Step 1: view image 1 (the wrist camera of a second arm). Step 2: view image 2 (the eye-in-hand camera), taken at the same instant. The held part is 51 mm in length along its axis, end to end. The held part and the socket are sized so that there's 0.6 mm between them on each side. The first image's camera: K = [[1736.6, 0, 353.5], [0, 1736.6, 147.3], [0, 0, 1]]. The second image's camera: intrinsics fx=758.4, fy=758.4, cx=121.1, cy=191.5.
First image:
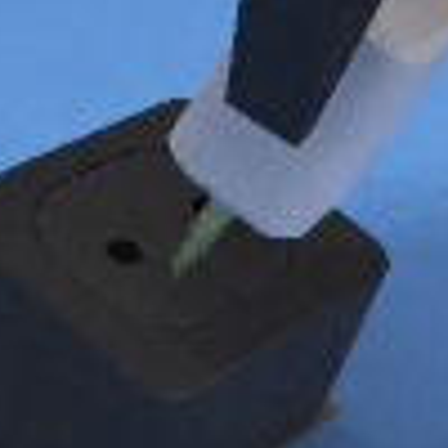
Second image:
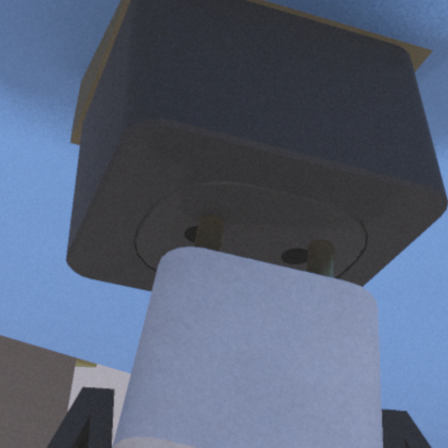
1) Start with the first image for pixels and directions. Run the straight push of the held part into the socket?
No. Tilt the held part's rear end 12 degrees left and 7 degrees closer to the camera, pivoting on its tip. Roll it 13 degrees clockwise, as seen from its rear end. Move the held part 0.65 cm left and 0.35 cm farther from the camera. Then guide it straight in.
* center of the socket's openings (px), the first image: (167, 229)
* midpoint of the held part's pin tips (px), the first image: (206, 247)
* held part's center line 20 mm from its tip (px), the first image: (274, 149)
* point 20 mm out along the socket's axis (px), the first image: (204, 128)
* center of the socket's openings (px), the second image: (248, 245)
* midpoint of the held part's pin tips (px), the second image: (266, 233)
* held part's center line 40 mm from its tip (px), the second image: (242, 440)
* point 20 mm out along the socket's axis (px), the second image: (254, 346)
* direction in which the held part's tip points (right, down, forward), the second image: [0.22, -0.65, 0.73]
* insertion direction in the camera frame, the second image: [0.06, -0.79, 0.61]
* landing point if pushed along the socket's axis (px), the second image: (265, 223)
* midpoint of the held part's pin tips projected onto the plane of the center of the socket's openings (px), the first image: (202, 258)
